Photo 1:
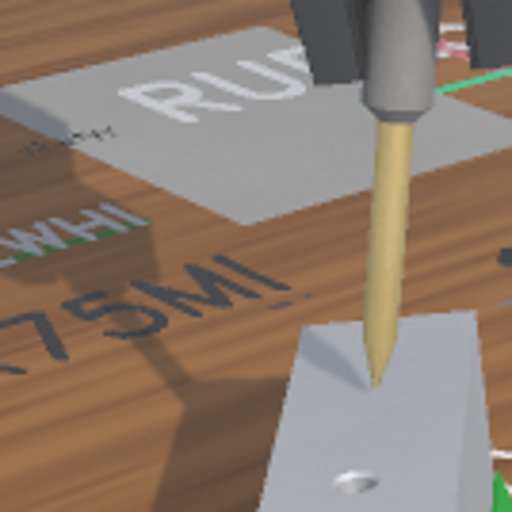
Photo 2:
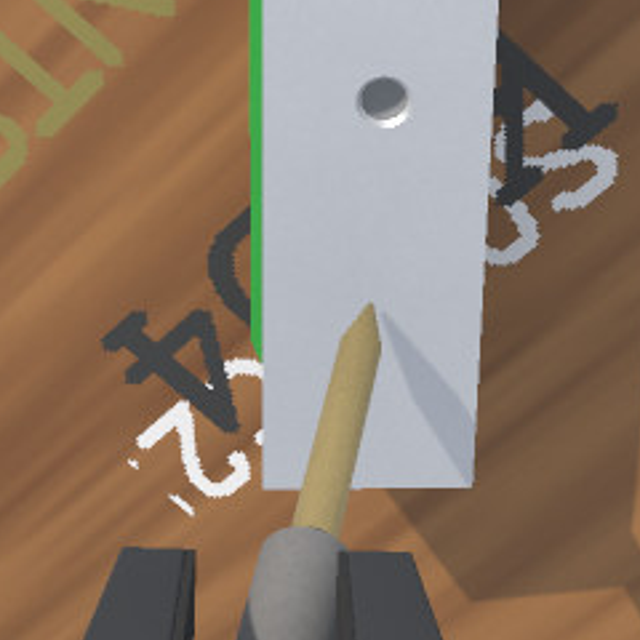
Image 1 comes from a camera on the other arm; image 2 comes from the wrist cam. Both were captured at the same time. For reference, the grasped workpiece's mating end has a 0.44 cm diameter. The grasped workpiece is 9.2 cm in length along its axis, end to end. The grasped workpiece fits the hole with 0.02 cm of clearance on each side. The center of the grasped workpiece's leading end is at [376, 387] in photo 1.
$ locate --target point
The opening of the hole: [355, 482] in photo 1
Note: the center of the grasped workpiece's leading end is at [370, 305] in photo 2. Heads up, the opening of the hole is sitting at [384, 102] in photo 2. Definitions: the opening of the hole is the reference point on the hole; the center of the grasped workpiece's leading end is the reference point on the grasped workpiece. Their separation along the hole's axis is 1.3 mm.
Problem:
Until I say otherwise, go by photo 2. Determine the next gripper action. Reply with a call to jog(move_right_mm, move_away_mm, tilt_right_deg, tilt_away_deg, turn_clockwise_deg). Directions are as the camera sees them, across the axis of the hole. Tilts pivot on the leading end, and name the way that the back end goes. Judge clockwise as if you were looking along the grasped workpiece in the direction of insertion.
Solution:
jog(3.0, -23.3, 11, -6, 0)
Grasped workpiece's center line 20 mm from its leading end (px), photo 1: [387, 231]
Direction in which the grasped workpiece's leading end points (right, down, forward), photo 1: [-0.06, 0.89, 0.45]
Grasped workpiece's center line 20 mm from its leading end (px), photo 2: [338, 438]
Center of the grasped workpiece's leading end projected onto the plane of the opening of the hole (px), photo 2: [370, 298]
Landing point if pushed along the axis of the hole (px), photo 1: [377, 397]
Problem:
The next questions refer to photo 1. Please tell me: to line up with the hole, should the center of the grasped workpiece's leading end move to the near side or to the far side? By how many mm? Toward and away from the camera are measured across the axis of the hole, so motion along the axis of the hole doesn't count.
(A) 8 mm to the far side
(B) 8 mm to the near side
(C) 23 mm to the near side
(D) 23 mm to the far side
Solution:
C
